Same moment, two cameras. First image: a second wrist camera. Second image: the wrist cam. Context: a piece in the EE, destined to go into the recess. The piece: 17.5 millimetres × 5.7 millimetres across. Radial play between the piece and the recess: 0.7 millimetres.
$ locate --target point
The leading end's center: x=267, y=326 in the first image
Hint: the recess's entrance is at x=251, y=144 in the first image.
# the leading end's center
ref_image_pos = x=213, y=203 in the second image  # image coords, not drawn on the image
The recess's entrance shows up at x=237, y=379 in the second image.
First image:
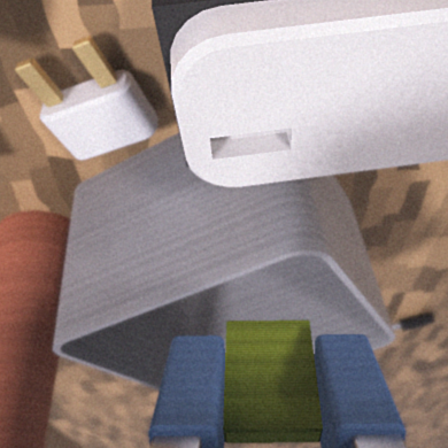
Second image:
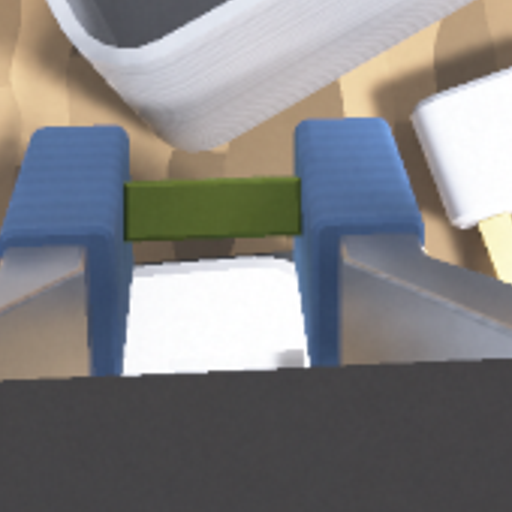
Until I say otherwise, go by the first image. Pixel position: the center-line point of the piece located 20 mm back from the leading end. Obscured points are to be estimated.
x=272, y=422

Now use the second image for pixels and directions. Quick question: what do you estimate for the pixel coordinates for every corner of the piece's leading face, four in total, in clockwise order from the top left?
x=140, y=184, x=284, y=179, x=285, y=221, x=141, y=227

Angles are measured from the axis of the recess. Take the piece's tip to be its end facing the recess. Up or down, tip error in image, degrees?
Up 9°

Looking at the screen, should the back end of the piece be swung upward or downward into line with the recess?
upward

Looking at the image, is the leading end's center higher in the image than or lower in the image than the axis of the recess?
Higher

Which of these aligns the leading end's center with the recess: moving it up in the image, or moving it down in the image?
Down

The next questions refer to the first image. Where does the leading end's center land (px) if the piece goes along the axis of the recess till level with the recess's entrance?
x=246, y=197

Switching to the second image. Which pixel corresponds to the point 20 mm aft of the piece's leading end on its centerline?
x=213, y=208

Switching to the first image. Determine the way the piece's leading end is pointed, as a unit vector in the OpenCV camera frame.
[0.00, -0.67, 0.74]

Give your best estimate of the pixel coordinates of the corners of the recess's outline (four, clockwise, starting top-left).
x=209, y=138, x=291, y=127, x=291, y=149, x=212, y=159

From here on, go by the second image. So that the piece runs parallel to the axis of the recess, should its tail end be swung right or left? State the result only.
Left

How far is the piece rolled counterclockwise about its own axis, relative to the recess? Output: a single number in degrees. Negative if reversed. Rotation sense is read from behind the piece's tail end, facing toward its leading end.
-2

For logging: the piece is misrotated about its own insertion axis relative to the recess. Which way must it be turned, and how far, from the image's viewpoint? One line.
counterclockwise 2 degrees

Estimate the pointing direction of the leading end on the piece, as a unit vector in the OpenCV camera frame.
[-0.07, 0.18, 0.98]

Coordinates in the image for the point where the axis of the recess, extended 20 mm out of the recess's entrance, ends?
x=220, y=380

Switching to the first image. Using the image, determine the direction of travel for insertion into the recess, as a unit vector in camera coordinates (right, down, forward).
[-0.12, -0.77, 0.63]

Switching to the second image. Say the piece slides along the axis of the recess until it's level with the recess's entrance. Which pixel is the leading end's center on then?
x=243, y=235

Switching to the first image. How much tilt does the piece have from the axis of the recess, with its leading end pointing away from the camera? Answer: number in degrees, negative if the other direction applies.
10

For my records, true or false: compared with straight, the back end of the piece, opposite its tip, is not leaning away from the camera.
True
